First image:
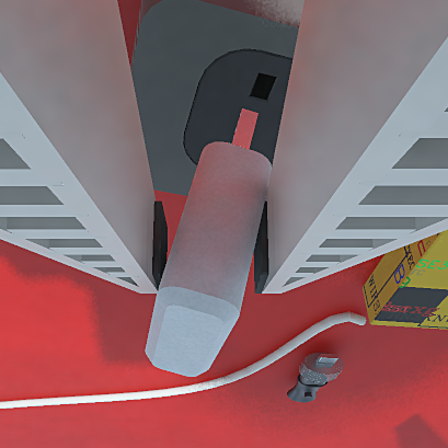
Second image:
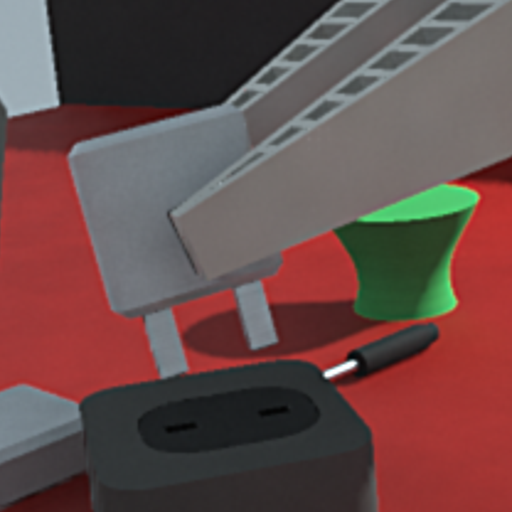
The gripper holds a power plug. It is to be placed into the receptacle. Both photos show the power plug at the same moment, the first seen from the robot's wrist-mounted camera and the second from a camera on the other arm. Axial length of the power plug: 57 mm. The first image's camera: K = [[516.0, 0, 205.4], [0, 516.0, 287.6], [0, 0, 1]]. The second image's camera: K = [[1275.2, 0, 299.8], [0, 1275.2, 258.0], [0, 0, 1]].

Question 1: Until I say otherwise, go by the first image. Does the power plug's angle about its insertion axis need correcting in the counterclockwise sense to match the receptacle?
No.
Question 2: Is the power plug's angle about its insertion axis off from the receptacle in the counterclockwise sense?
Yes.
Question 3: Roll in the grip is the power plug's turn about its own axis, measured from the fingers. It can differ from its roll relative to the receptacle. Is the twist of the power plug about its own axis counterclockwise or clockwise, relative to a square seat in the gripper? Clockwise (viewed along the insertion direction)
Clockwise
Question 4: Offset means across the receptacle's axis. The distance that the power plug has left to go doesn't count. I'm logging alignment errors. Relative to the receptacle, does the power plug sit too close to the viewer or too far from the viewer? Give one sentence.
It sits too close to the viewer.
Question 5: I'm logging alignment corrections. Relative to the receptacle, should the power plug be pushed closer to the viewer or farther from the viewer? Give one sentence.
It should be pushed farther from the viewer.
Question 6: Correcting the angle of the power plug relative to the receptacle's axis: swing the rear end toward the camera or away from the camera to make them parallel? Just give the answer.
Toward
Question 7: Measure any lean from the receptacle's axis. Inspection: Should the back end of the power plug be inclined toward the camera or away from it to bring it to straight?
The back end should be inclined 3° toward the camera.
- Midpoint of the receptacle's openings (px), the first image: (249, 121)
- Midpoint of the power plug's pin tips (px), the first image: (237, 150)
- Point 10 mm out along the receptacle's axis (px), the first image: (251, 146)
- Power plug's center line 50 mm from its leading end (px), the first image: (191, 318)
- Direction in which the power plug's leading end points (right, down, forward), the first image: [0.23, -0.85, 0.48]
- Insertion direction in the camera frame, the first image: [-0.01, -0.83, 0.56]
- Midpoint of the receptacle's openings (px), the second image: (228, 418)
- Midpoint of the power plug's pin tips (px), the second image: (219, 361)
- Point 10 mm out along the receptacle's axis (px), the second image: (224, 377)
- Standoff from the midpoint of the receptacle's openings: 12.7 mm
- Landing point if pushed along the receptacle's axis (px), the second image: (224, 412)
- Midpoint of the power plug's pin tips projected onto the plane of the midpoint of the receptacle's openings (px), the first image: (235, 118)
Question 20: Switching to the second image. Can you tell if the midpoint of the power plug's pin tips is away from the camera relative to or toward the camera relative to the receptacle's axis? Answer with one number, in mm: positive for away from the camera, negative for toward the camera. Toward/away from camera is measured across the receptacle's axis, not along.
4.0
